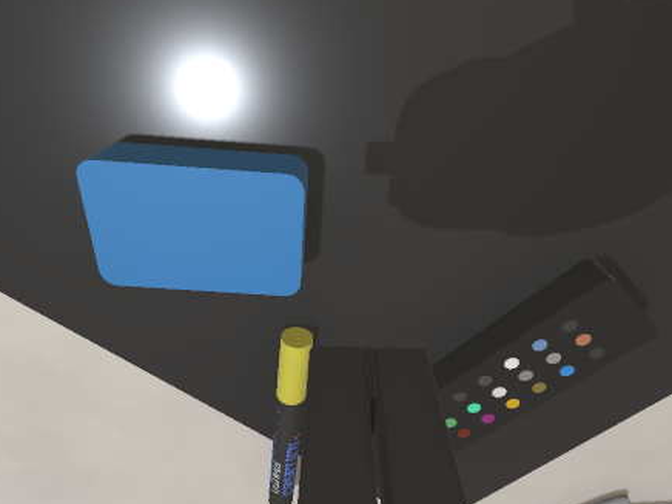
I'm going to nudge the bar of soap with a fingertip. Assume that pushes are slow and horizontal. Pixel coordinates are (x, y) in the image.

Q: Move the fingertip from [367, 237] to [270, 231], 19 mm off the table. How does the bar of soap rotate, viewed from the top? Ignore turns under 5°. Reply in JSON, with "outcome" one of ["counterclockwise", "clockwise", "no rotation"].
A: {"outcome": "no rotation"}
